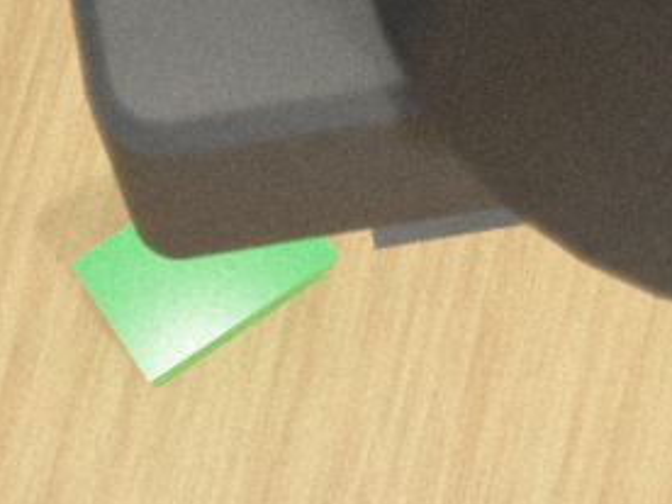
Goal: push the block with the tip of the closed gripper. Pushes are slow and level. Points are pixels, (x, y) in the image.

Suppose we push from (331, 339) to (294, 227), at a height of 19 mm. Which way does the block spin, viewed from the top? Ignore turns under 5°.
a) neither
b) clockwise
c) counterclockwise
c
